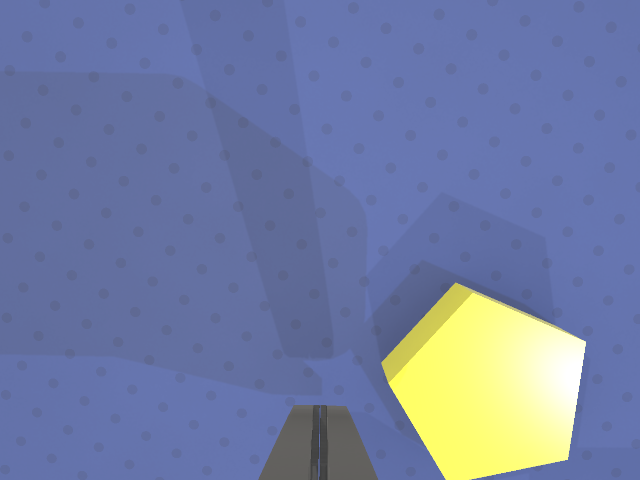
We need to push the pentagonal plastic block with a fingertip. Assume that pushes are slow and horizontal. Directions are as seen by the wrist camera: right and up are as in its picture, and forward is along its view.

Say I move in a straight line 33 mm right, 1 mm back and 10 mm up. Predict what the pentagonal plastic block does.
It slides, and turns clockwise by about 15° (seen from above).
